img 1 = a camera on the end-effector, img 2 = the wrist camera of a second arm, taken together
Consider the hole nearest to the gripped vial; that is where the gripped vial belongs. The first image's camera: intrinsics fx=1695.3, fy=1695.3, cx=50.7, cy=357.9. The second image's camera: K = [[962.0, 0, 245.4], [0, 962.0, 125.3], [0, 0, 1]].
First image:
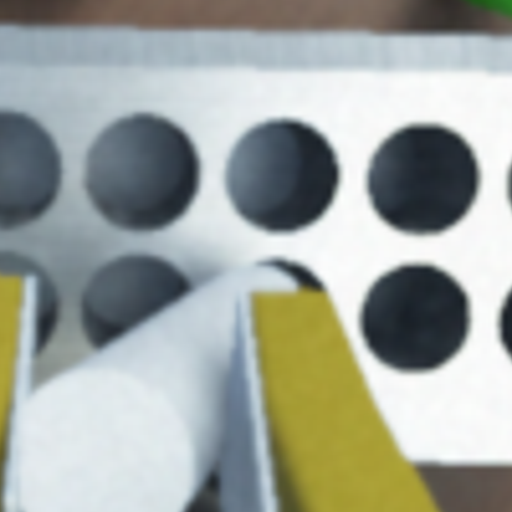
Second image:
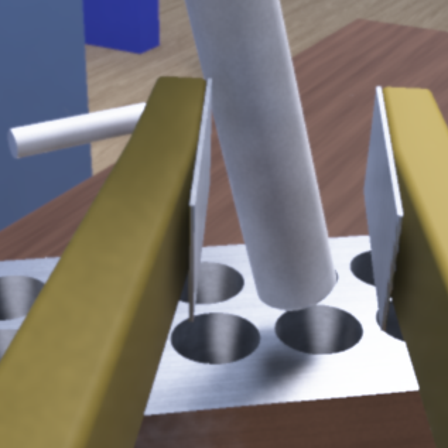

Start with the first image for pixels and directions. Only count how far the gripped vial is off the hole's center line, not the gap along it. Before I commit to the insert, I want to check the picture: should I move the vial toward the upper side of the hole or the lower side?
Move it toward the lower side in the picture.
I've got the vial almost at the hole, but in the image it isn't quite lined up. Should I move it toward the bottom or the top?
bottom
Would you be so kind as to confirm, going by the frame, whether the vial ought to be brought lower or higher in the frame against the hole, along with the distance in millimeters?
Lower, 0.7 mm
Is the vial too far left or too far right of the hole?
left
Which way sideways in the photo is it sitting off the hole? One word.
left
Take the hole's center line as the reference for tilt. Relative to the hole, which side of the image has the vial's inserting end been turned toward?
Right
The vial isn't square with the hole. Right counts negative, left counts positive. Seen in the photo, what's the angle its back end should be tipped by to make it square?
-12°
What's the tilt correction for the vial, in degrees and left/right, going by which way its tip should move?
12° left
